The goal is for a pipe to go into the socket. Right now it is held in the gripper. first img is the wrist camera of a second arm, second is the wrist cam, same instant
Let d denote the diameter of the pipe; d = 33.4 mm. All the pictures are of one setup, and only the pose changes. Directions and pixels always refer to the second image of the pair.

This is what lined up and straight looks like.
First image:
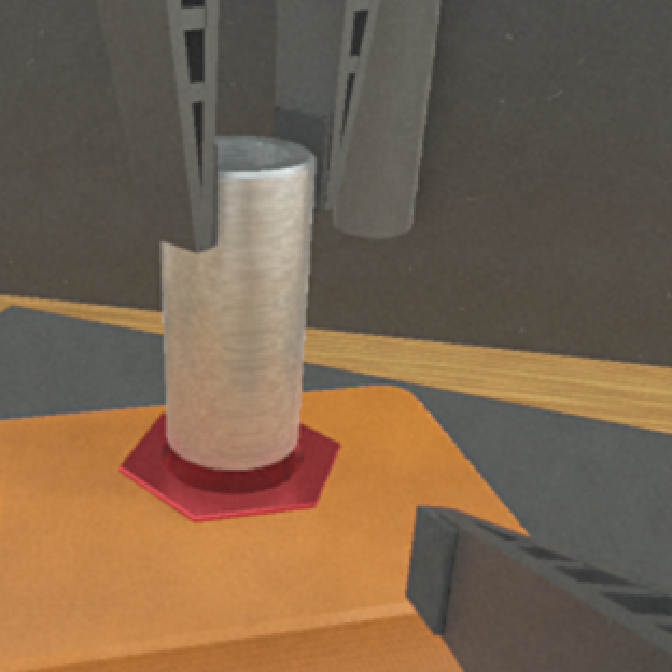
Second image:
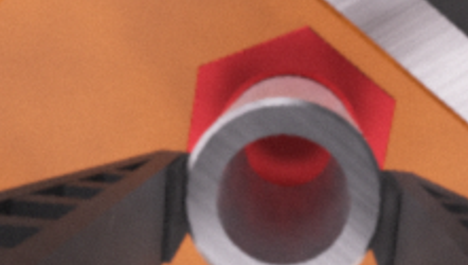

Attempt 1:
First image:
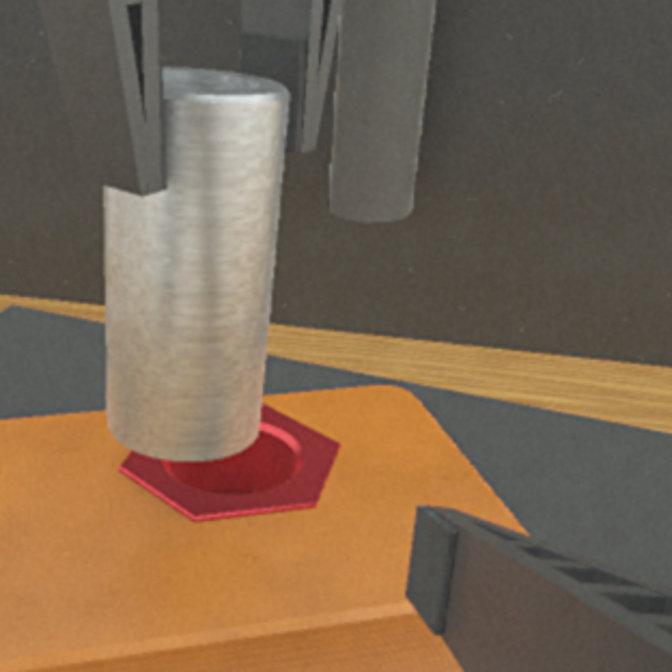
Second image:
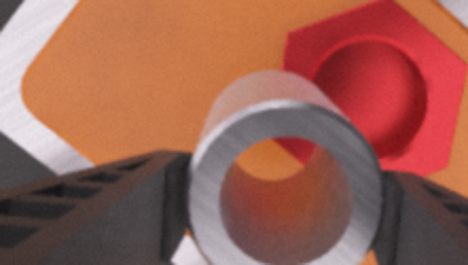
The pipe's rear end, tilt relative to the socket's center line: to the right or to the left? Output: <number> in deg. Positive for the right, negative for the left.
3
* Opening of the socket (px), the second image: (369, 101)
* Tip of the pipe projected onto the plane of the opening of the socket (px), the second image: (274, 125)

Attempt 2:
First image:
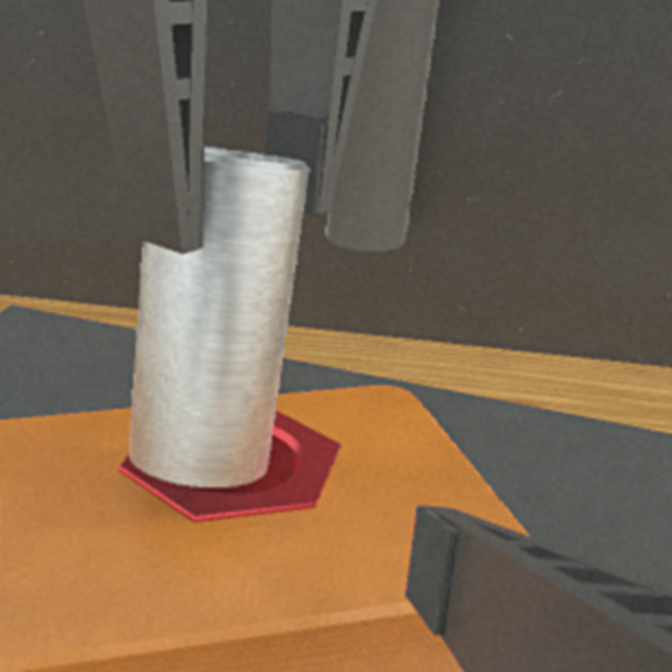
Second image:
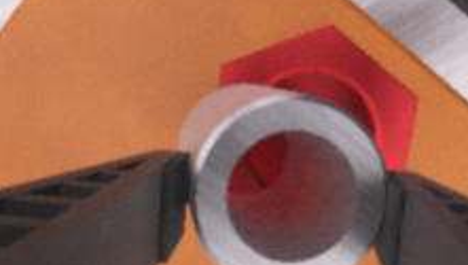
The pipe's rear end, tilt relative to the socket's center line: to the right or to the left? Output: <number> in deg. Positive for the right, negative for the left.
12
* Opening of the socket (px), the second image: (311, 137)
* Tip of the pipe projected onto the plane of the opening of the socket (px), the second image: (247, 147)

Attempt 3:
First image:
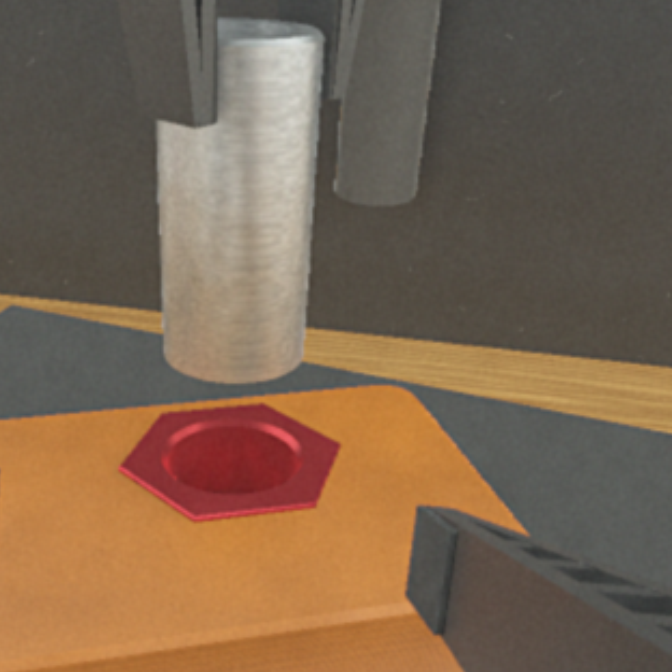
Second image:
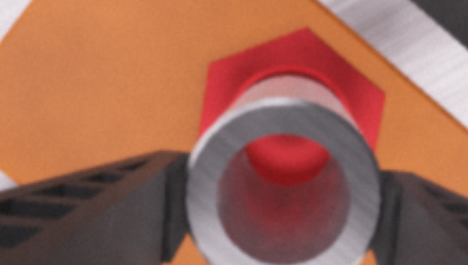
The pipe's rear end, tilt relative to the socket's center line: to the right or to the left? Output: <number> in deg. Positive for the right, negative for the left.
0
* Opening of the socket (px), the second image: (289, 129)
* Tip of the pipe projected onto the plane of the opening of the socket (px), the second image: (289, 129)

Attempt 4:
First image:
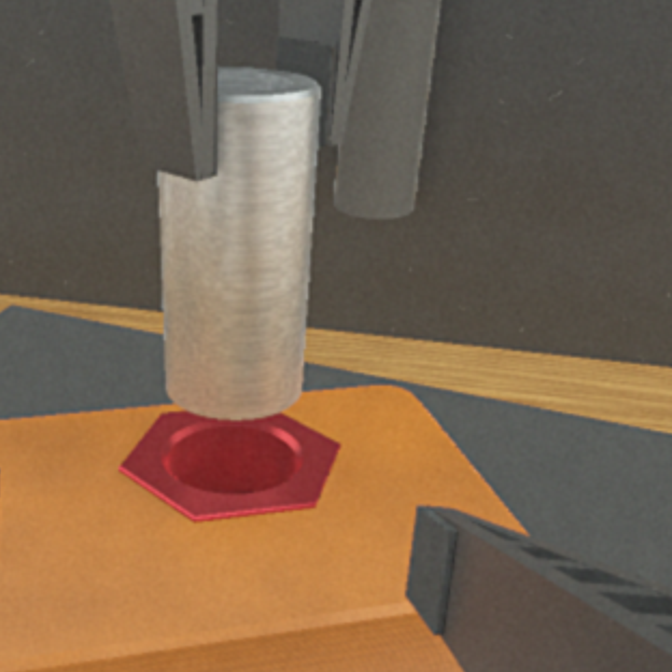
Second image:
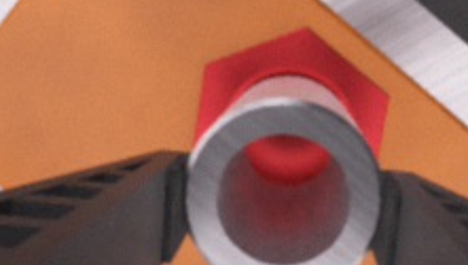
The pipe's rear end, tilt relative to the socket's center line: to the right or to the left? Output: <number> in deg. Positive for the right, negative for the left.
0
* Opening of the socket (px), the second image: (289, 133)
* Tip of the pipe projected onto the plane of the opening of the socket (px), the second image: (289, 133)
